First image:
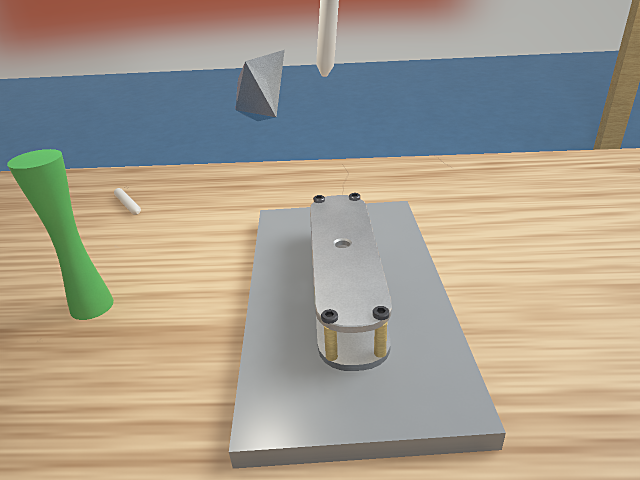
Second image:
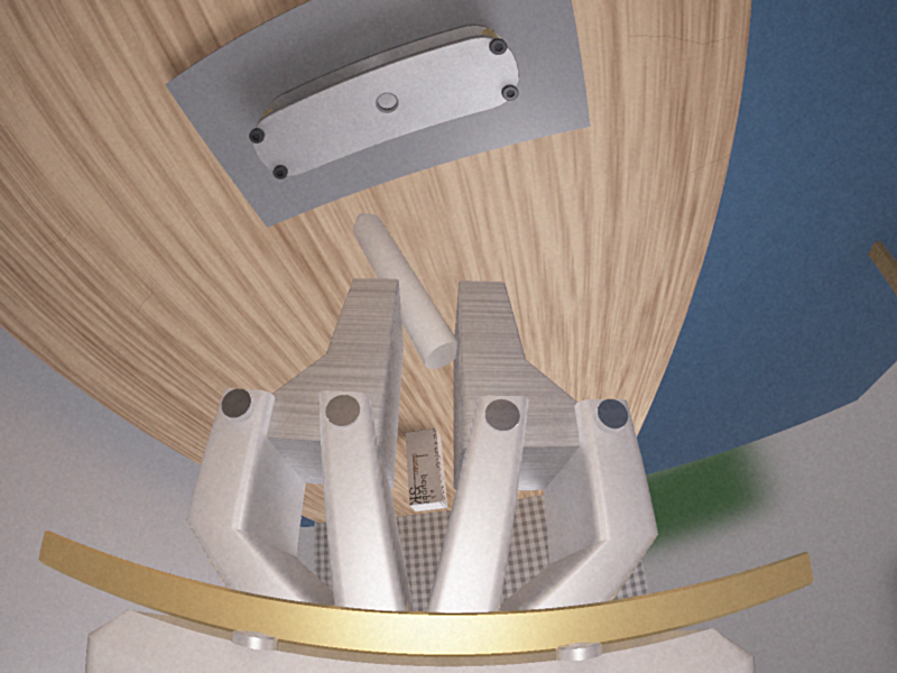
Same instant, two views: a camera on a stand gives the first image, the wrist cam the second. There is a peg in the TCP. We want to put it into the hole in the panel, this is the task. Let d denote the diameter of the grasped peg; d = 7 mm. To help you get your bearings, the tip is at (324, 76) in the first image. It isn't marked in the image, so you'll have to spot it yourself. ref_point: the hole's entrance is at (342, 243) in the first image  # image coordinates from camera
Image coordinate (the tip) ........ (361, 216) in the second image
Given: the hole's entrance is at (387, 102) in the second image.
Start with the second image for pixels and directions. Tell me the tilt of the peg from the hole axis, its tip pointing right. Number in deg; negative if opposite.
-21.8
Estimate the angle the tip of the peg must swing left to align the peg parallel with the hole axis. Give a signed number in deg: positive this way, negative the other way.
-21.8
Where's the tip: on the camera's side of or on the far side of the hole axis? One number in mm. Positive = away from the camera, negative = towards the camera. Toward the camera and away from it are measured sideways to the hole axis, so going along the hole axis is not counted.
-3.6
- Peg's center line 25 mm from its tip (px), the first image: (329, 7)
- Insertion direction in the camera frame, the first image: [0.05, 0.85, 0.53]
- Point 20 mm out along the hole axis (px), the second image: (385, 124)
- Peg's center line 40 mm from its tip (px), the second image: (438, 346)
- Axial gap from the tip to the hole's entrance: 78.9 mm
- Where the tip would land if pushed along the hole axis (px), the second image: (375, 93)
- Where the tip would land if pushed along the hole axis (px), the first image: (331, 246)
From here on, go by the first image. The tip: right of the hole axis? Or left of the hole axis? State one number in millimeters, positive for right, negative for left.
-5.1
